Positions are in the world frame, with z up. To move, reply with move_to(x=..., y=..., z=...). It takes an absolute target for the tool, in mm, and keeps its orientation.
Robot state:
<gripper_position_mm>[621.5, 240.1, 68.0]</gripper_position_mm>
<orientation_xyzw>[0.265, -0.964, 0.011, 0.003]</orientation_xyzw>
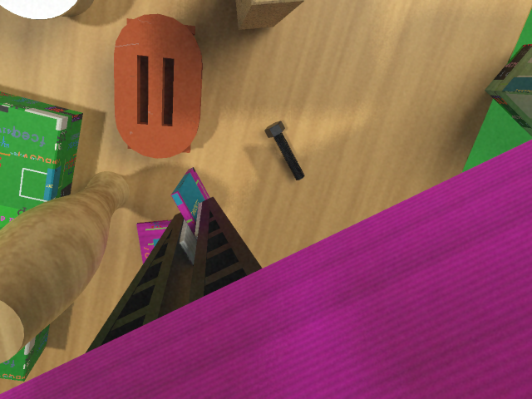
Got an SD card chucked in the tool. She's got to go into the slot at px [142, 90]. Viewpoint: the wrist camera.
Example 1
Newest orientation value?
[0.265, -0.964, 0.011, 0.003]
